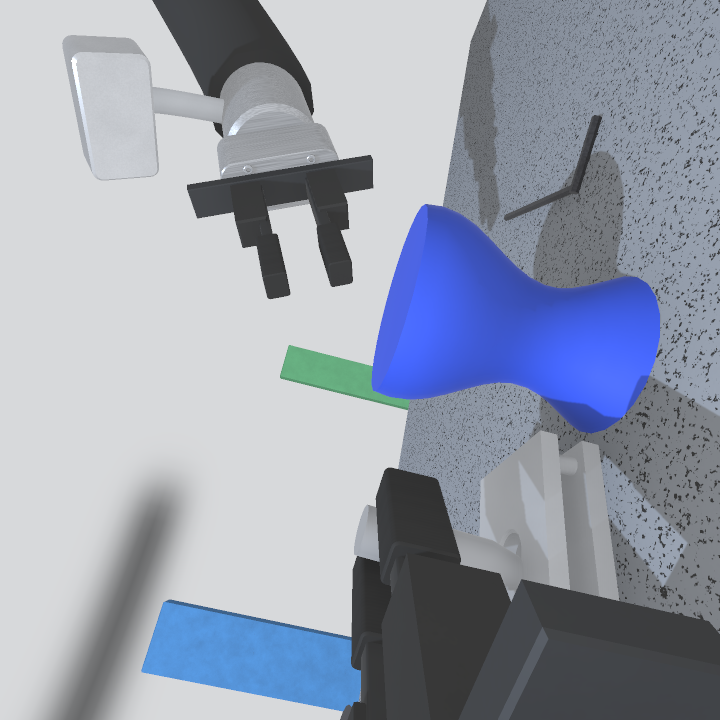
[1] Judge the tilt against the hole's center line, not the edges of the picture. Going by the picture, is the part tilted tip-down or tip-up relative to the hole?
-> tip-down
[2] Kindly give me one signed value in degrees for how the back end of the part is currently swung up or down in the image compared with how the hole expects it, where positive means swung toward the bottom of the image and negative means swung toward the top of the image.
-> -3°
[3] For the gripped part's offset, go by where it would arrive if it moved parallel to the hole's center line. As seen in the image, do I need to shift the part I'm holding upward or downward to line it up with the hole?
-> upward
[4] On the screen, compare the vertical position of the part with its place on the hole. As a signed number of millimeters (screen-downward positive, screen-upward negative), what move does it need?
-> -3.5 mm
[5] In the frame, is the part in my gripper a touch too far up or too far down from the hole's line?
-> down
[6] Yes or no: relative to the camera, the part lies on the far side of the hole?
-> No
